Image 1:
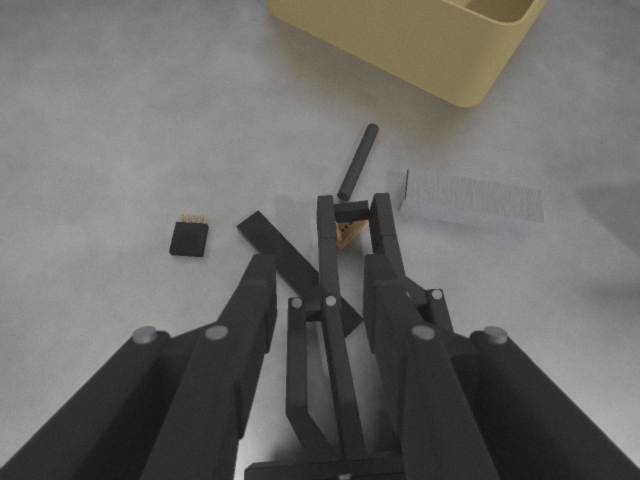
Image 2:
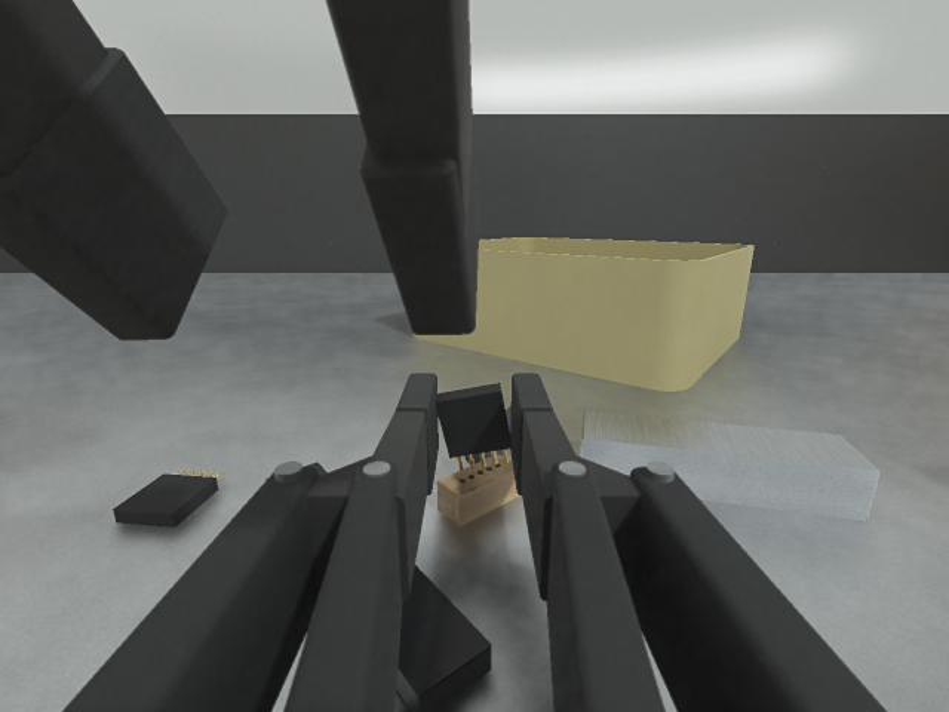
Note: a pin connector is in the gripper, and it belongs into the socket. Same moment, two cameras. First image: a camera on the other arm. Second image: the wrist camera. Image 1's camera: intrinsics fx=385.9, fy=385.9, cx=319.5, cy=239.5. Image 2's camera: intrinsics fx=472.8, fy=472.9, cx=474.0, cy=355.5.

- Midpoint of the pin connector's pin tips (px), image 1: (353, 220)
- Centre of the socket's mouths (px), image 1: (350, 223)
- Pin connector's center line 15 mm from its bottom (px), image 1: (351, 212)
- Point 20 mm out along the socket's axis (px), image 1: (354, 205)
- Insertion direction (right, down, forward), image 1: [-0.04, 0.42, 0.91]
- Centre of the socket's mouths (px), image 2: (480, 472)
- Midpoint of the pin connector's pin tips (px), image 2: (484, 465)
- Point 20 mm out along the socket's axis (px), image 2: (480, 411)
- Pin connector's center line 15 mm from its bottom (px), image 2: (475, 424)
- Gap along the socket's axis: 2.5 mm
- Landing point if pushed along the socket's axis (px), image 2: (484, 472)
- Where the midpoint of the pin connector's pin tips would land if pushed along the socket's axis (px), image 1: (352, 222)

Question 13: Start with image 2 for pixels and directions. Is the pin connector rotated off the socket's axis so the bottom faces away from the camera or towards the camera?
Away

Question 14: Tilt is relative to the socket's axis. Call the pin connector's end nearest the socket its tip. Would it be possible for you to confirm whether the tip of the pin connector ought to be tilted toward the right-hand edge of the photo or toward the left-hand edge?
It ought to be tilted toward the left-hand edge.

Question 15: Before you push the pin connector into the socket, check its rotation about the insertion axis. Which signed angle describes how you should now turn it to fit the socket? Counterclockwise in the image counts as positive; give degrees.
+40.6°

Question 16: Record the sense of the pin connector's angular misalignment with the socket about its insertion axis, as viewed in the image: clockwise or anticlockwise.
clockwise

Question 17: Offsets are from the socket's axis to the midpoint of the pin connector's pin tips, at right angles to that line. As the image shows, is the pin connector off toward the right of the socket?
Yes

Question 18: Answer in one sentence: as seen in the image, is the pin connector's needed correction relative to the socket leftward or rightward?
Its needed correction is leftward.

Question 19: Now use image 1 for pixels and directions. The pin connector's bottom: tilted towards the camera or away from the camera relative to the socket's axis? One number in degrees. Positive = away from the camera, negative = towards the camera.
12.9

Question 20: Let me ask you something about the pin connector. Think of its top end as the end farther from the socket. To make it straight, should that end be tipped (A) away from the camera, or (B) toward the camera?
A
